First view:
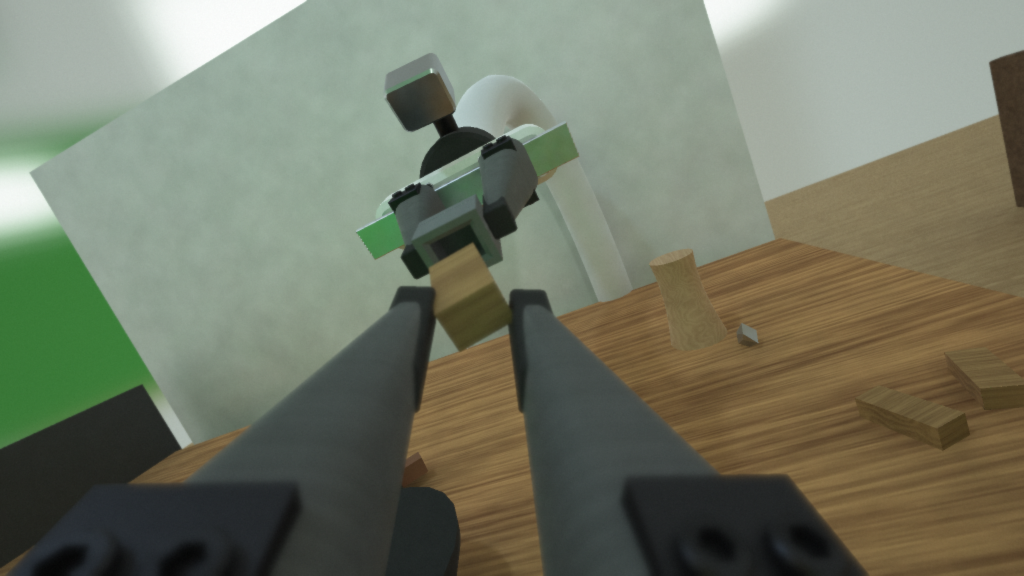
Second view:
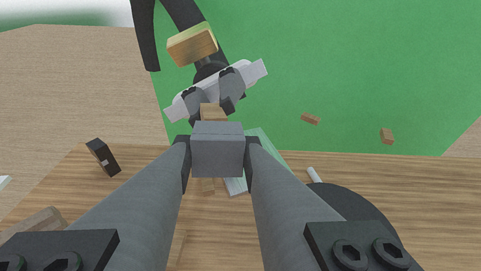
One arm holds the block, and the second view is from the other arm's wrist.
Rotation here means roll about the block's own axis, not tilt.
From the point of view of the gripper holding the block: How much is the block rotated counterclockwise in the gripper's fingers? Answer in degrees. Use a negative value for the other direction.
31
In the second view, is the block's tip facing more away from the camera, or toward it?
toward
